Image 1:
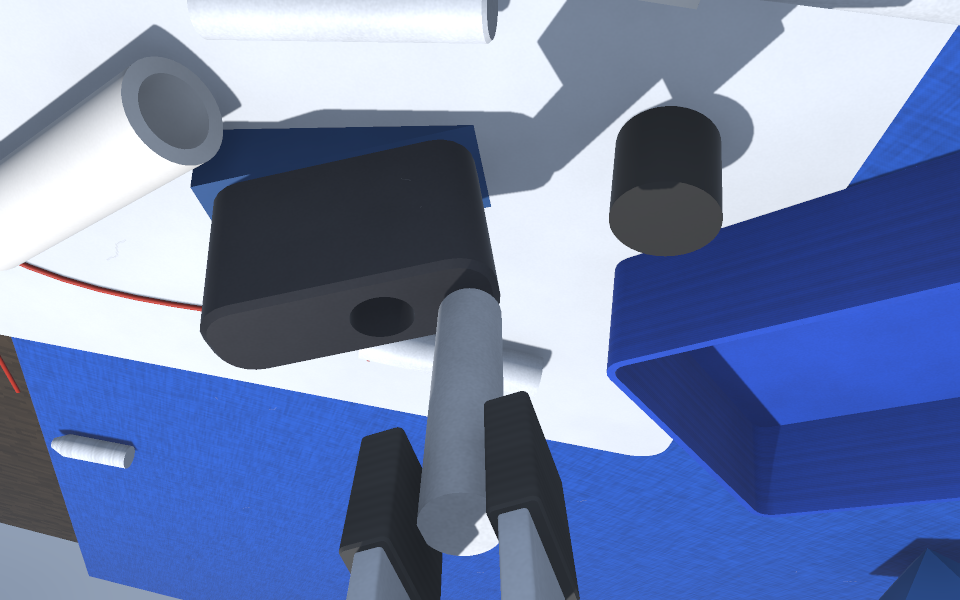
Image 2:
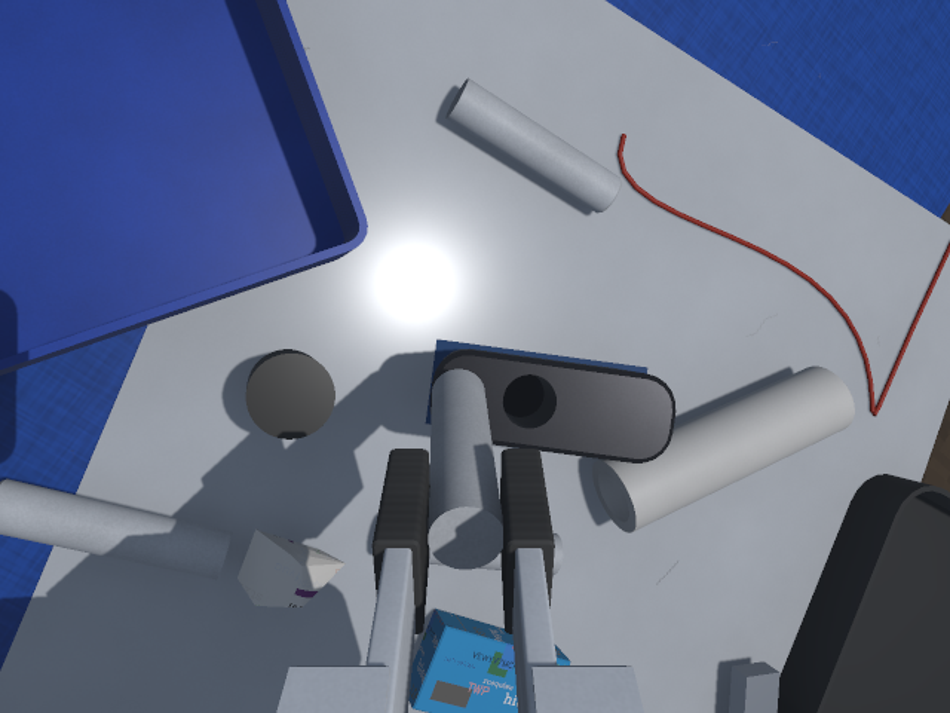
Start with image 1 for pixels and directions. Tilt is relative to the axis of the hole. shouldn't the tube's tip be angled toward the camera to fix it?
yes

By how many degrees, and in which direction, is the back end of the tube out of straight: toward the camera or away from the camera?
20°, toward the camera

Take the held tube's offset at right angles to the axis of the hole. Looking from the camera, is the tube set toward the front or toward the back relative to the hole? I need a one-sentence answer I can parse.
It is set toward the front.

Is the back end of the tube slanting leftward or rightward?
It slants leftward.

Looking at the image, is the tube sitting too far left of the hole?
No

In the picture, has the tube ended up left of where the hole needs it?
No

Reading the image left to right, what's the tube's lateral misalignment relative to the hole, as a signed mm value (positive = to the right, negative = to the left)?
+22.4 mm
